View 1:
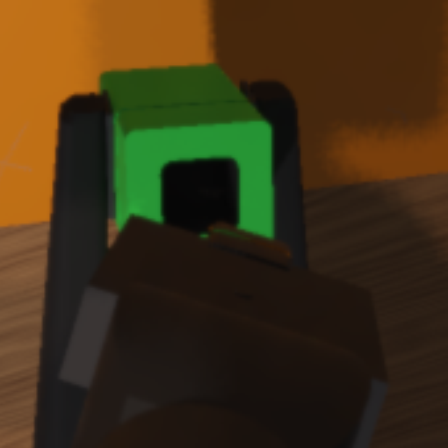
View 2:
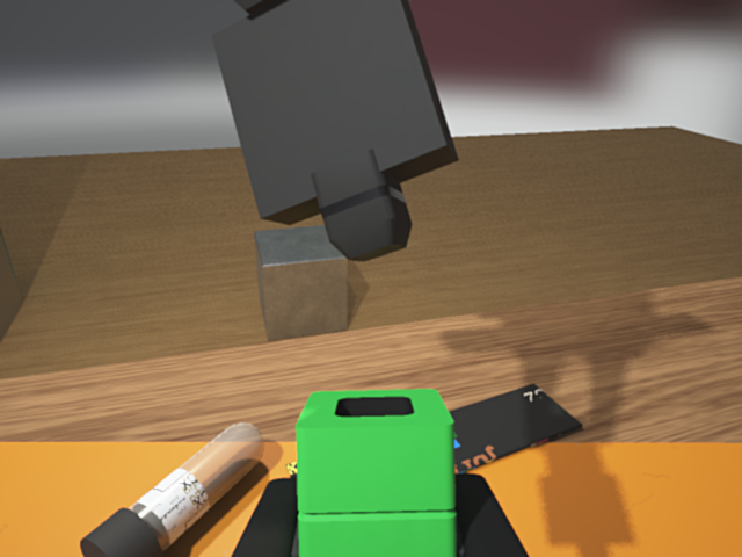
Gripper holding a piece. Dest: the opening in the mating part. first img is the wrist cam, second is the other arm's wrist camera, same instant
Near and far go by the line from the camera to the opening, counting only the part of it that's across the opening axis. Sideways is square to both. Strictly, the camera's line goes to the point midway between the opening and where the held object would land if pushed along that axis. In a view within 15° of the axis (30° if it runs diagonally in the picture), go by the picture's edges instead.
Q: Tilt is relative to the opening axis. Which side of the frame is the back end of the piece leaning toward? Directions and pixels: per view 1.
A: Left
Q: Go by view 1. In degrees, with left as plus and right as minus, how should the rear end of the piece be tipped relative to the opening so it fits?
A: -9.8°
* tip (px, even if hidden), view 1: (242,266)
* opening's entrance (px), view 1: (200,196)
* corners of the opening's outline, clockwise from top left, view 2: (338,397), (409,395), (415,415), (333,417)
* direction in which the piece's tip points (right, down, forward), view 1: [0.08, -0.06, 1.00]
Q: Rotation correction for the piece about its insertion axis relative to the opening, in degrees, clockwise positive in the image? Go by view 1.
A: -19.0
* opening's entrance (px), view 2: (374,405)
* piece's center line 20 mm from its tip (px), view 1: (232,321)
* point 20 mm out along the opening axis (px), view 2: (370,256)
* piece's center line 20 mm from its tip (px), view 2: (337,113)
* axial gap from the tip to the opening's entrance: 20.3 mm
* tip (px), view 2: (378,253)
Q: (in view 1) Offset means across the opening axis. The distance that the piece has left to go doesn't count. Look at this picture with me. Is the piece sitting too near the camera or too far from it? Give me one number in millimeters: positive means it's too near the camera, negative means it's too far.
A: -1.6 mm
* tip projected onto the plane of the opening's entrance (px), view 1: (208,205)
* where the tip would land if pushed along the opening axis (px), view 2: (382,408)
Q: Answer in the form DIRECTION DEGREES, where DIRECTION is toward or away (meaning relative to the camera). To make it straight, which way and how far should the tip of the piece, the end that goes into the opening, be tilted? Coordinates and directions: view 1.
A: toward 13.4
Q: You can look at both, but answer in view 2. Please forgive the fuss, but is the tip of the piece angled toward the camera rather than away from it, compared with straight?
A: Yes
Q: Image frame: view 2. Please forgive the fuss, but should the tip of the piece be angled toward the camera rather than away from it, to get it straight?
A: No
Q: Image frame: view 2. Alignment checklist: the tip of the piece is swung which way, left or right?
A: right
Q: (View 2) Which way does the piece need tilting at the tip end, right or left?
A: Left
